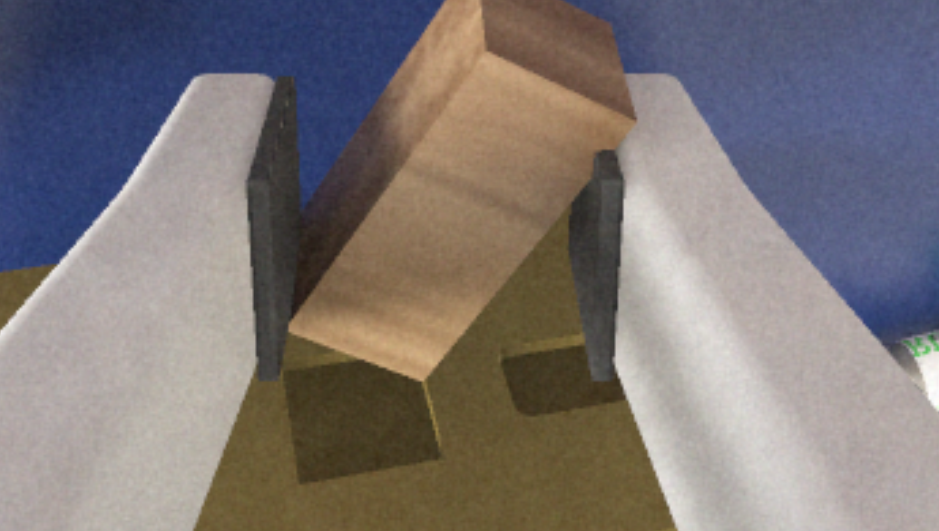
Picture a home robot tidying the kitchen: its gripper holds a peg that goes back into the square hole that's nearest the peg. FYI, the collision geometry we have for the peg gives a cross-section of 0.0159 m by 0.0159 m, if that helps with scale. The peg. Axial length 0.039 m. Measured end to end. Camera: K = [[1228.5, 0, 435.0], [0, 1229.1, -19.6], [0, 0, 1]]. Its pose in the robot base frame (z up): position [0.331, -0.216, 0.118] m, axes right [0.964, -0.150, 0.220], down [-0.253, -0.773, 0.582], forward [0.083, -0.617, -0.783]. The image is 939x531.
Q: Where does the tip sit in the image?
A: (356, 298)

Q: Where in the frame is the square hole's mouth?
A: (360, 407)

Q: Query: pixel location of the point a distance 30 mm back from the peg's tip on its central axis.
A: (504, 100)

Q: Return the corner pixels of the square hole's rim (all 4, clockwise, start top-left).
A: (280, 360), (415, 339), (445, 458), (299, 484)

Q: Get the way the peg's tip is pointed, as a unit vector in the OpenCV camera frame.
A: [-0.50, 0.75, 0.44]

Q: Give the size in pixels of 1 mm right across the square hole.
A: 8.7

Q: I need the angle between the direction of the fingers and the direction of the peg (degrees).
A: 81 degrees

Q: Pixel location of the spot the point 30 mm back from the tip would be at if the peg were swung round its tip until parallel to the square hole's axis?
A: (356, 85)

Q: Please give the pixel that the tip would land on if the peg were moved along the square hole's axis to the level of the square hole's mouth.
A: (356, 399)

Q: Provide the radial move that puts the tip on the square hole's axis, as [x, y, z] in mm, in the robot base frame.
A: [0.2, 0.0, 1.1]

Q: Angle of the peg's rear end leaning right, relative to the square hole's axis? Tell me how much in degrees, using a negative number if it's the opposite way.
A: 28

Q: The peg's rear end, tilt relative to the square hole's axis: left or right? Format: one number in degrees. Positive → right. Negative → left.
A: 28

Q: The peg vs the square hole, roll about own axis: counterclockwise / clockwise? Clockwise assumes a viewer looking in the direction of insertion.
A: Clockwise

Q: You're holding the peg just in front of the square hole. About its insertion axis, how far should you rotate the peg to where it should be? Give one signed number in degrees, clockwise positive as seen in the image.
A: -12°

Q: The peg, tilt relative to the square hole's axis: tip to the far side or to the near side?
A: Near side

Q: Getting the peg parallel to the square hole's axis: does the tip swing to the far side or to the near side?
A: Far side

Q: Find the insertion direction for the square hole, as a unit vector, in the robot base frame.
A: [-0.19, -0.98, 0.00]

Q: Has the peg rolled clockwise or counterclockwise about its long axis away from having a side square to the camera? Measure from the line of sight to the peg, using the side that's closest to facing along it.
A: Counterclockwise

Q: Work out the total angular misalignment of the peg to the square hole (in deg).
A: 29 degrees
